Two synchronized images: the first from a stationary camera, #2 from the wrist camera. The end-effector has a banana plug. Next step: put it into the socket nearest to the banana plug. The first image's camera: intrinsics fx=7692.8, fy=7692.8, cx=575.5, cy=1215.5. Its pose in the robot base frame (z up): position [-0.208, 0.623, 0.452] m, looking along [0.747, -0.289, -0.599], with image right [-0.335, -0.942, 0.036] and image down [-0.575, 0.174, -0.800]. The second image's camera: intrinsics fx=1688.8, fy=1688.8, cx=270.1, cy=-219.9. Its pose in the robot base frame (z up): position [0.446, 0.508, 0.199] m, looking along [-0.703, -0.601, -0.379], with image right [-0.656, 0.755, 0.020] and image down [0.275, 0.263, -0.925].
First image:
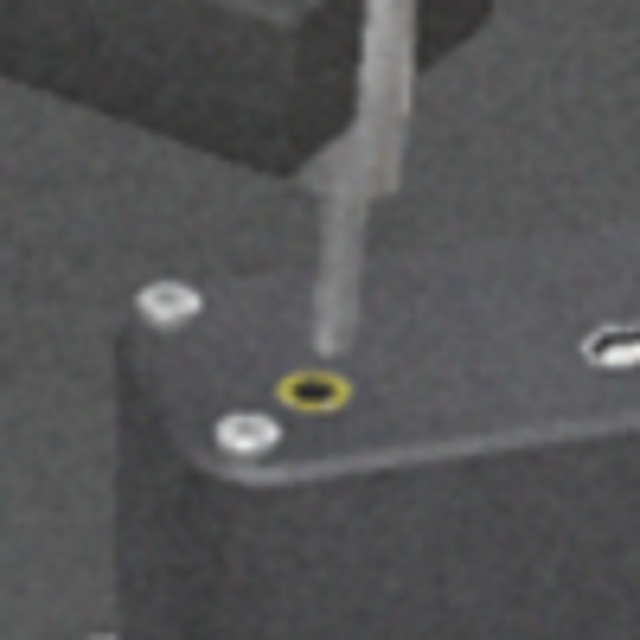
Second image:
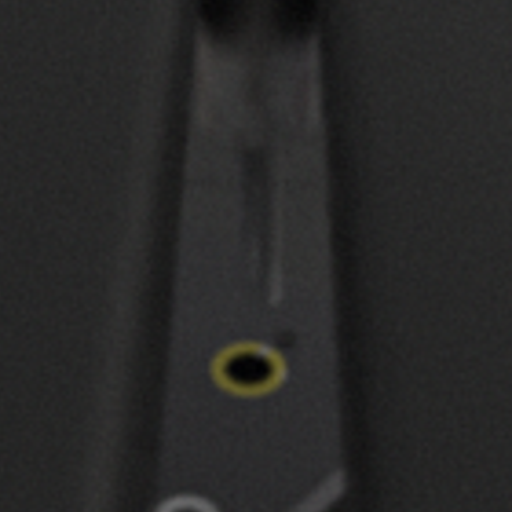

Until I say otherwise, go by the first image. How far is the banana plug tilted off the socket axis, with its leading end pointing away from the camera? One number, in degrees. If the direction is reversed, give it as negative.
0.6

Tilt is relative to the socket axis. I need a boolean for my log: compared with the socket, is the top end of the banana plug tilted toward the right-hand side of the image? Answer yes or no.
yes

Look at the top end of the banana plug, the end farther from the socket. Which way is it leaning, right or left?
Right

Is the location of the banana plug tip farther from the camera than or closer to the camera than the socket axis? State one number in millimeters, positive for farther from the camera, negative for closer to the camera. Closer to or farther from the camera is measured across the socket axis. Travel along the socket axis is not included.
-1.8

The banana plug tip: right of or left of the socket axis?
Right
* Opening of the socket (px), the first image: [314, 391]
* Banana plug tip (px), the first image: [332, 349]
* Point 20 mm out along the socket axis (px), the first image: [317, 196]
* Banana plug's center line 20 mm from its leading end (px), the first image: [349, 153]
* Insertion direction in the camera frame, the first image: [-0.04, 0.80, 0.60]
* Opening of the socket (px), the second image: [248, 369]
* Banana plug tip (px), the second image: [258, 300]
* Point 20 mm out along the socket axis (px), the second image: [252, 175]
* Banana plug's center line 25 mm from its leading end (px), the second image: [258, 41]
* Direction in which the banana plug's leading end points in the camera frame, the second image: [0.00, 0.94, 0.33]
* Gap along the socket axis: 5.5 mm
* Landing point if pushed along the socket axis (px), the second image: [257, 351]
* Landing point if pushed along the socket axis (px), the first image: [331, 402]

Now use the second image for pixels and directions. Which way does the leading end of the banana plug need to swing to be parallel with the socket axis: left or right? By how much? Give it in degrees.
Left, 1.1°
